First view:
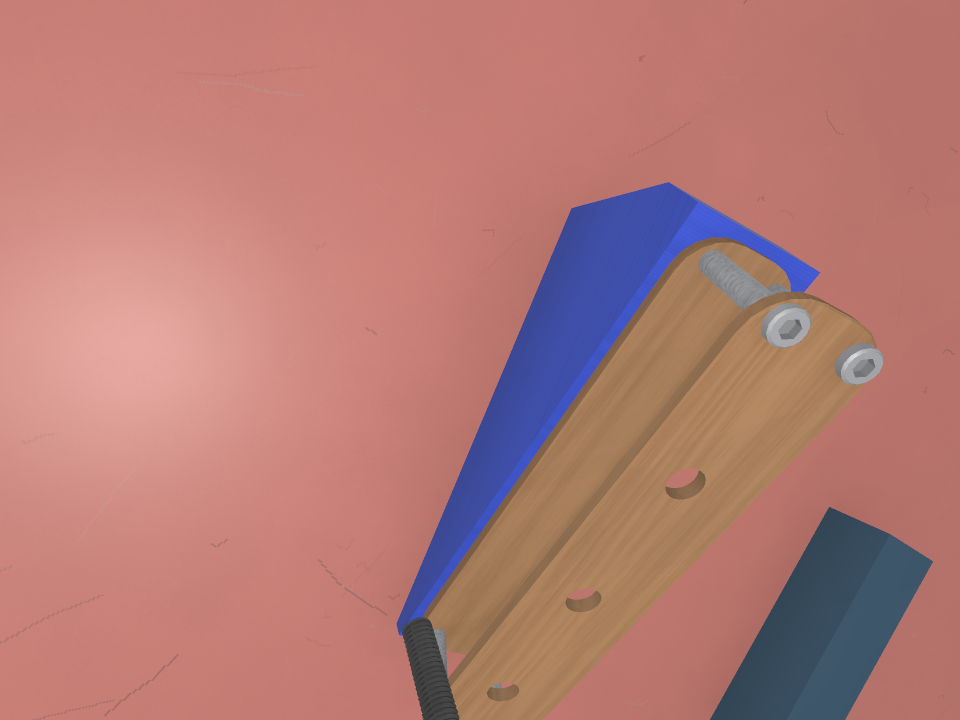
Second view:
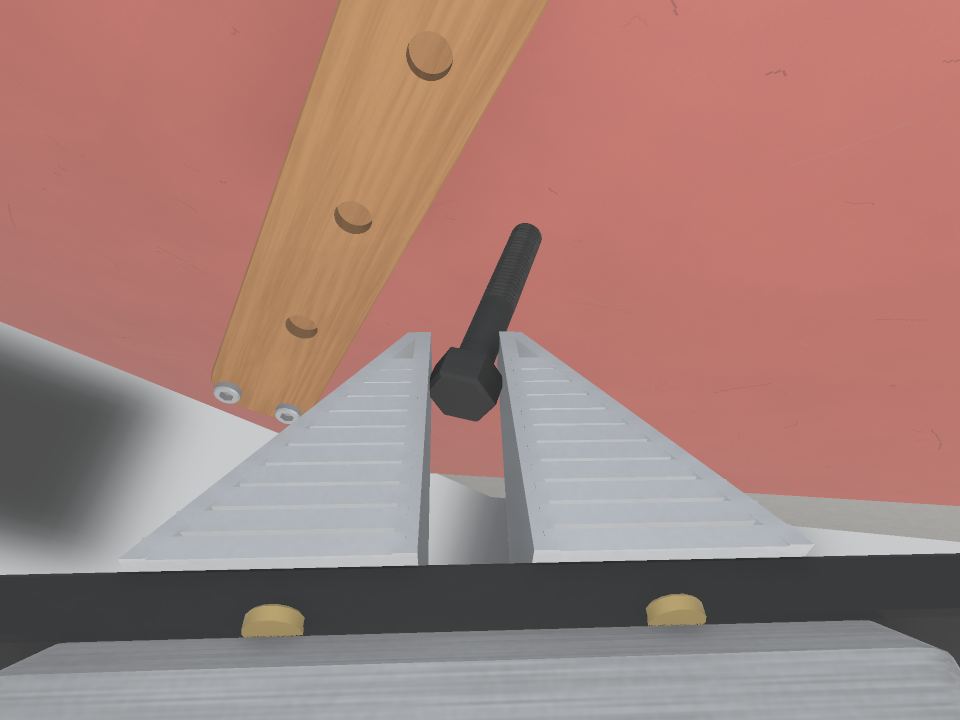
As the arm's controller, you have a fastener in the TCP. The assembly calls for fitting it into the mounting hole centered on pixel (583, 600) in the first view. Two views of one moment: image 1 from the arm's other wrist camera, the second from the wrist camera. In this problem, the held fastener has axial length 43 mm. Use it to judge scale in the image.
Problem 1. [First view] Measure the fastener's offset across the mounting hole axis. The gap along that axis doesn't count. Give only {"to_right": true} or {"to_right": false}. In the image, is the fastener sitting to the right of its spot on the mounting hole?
{"to_right": false}
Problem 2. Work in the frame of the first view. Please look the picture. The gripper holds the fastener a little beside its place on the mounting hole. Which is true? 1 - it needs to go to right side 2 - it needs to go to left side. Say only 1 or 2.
1
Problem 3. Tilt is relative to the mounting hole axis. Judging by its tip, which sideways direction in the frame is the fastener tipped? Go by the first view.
Left
